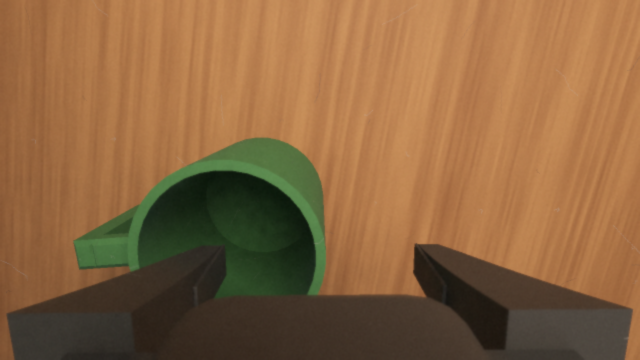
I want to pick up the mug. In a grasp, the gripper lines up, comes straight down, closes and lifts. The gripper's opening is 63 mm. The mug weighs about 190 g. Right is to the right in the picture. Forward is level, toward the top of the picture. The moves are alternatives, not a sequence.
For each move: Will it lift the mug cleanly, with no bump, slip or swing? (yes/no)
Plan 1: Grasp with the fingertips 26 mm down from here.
yes
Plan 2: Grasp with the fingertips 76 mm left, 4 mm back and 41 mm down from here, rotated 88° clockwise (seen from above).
yes
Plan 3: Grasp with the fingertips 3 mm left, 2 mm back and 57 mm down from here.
yes
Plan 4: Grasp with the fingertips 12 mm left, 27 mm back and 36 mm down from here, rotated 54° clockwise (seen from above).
yes
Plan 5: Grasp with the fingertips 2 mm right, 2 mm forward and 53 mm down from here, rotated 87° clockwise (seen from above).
no
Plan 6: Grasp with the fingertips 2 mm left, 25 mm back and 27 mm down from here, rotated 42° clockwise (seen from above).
yes
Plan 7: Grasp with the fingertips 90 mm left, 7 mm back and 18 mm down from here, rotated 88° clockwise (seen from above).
no
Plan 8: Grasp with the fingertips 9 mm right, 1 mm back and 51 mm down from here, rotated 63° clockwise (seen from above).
no
